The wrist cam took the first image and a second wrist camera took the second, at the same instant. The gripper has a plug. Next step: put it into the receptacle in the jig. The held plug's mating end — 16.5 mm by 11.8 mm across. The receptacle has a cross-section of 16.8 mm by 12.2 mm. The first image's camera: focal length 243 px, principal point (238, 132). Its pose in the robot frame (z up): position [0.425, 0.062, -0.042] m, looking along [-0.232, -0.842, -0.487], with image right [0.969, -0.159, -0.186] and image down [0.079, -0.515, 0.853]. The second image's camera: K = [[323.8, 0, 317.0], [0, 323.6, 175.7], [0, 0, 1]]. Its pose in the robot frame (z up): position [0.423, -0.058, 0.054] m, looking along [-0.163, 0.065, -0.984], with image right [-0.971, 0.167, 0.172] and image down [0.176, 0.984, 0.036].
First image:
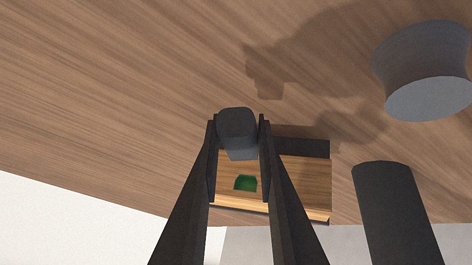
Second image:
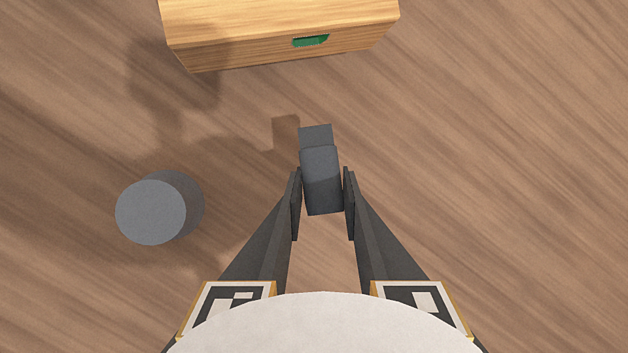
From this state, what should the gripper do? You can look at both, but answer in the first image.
Swing the plug's rear end 9° further from the camera, pivoting on its tip. Roll it 10° clockwise, as seen from its rear end. Move the plug 6.8 mm to the left and 3.5 mm nearer to the camera. Then guide it straight in.
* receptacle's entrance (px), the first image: (246, 182)
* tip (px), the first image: (244, 151)
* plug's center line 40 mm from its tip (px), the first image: (235, 123)
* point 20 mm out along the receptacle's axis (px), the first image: (241, 172)
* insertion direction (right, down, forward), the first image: [0.18, 0.52, 0.84]
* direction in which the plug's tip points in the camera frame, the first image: [0.12, 0.39, 0.91]
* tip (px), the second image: (314, 128)
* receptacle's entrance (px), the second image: (309, 40)
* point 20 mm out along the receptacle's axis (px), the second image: (317, 83)
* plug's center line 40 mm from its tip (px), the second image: (325, 208)
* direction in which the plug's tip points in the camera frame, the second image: [-0.13, -0.99, 0.07]
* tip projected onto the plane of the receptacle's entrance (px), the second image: (299, 47)
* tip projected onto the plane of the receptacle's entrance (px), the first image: (252, 175)
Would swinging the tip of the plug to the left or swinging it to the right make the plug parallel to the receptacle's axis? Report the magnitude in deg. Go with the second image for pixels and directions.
left, 3°
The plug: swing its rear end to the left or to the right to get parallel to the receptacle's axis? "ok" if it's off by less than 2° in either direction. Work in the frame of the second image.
right
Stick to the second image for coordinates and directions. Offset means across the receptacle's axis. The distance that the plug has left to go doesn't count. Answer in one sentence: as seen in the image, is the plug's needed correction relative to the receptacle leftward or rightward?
Its needed correction is rightward.
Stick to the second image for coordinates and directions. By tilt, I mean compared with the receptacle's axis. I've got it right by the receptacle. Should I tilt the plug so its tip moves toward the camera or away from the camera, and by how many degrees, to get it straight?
Tip toward the camera, 8°
